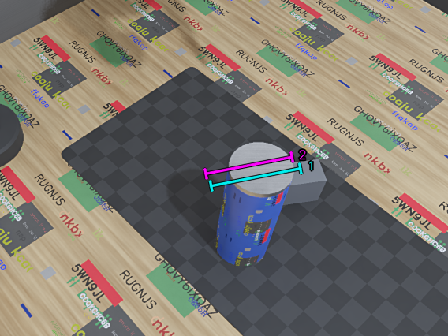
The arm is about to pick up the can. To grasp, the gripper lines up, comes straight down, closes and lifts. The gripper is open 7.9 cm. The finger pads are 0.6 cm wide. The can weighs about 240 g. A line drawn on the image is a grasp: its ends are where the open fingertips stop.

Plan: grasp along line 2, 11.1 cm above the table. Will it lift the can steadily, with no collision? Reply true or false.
false
